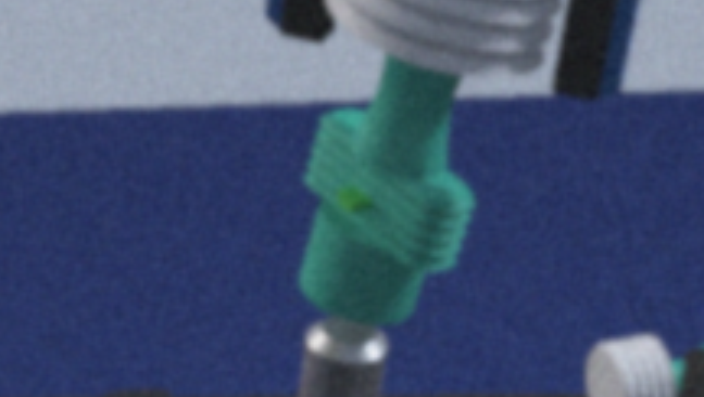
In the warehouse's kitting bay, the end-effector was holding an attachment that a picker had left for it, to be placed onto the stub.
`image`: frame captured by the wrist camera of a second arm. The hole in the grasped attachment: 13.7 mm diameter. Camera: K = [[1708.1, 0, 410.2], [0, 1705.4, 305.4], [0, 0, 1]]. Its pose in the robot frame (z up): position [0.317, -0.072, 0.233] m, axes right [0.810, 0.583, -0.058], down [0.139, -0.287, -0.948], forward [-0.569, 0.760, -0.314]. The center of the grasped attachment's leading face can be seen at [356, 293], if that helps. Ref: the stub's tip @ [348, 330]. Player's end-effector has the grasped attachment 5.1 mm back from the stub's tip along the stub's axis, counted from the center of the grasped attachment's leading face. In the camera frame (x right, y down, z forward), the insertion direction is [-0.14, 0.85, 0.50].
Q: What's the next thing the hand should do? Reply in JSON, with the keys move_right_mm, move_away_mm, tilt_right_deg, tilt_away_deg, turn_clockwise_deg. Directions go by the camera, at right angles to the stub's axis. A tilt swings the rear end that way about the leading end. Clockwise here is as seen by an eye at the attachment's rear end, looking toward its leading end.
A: {"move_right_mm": -0.4, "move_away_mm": -3.2, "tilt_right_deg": -7, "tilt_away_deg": 1, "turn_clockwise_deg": 0}

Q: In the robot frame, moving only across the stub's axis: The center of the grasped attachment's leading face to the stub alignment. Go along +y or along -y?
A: -y

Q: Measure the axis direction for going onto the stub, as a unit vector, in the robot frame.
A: [-0.28, 0.06, -0.96]

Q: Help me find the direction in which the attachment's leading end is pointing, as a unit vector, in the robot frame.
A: [-0.39, 0.00, -0.92]

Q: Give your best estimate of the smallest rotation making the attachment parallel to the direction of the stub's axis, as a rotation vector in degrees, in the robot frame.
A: [3, -6, -1]

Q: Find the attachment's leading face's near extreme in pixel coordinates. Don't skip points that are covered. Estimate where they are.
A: [352, 323]

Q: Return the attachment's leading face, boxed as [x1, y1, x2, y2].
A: [299, 261, 412, 326]

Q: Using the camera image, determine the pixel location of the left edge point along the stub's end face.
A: [321, 326]

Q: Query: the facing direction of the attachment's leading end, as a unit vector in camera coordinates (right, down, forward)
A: [-0.26, 0.82, 0.51]

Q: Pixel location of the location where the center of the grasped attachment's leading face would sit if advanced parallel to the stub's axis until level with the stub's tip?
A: [352, 320]

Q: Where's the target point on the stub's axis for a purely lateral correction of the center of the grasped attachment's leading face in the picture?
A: [352, 302]

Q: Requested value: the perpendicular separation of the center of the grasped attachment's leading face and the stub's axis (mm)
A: 3.2
